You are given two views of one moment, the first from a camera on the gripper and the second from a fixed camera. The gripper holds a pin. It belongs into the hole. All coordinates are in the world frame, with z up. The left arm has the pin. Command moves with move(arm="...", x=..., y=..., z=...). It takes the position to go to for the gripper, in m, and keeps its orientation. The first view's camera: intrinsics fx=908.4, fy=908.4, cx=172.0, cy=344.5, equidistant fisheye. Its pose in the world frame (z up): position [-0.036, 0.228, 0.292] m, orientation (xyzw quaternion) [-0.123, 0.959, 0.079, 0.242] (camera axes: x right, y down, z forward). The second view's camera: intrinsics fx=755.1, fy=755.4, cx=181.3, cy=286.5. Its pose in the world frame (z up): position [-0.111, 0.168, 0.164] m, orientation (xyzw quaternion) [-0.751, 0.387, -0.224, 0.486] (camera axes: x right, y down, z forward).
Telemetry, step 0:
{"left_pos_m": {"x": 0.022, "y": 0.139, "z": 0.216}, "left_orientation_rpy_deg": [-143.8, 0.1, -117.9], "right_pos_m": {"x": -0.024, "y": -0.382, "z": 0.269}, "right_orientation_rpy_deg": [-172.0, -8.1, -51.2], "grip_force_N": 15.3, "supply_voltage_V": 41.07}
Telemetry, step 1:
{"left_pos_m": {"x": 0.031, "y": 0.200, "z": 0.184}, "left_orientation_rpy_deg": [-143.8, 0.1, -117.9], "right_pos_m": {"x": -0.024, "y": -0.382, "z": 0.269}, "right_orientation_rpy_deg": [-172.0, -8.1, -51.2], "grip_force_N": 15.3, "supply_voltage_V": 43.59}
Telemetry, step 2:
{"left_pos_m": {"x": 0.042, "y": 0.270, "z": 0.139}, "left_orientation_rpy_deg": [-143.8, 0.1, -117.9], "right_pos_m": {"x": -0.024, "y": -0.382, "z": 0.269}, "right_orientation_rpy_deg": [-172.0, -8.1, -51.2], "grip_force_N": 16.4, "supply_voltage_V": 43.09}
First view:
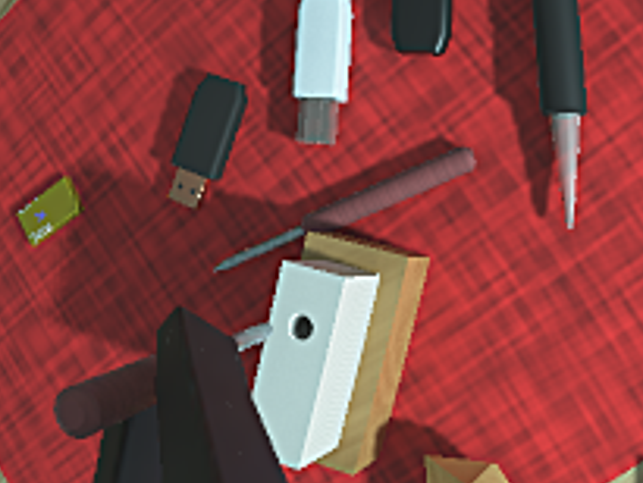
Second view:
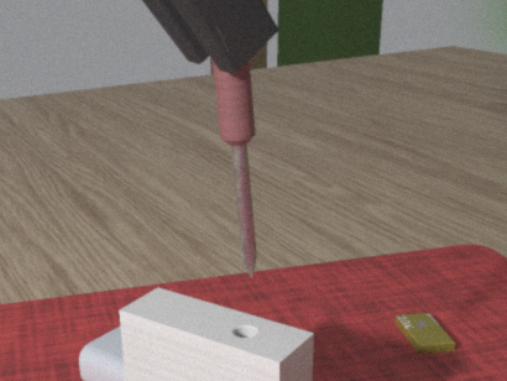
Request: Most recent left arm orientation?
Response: [-143.8, 0.1, -117.9]
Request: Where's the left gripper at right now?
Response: {"x": 0.042, "y": 0.270, "z": 0.139}
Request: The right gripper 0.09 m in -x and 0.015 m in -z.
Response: move(arm="right", x=-0.114, y=-0.382, z=0.254)
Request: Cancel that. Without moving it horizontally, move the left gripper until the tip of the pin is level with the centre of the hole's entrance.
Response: move(arm="left", x=0.042, y=0.270, z=0.123)
